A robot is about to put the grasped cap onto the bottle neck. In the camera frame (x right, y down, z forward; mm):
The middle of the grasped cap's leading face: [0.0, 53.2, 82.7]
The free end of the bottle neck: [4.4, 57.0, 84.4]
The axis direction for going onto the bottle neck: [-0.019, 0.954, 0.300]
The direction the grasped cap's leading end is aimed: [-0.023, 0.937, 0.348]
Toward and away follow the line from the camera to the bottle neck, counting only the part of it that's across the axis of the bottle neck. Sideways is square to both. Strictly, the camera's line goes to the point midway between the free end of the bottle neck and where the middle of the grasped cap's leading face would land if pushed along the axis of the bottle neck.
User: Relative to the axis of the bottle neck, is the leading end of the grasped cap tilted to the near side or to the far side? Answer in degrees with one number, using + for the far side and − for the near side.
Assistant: +2.9
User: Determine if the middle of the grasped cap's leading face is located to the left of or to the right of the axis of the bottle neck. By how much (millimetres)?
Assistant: left, 4.5 mm
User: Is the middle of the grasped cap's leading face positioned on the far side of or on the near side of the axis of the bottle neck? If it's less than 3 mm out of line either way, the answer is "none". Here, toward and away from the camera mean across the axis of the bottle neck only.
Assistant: none
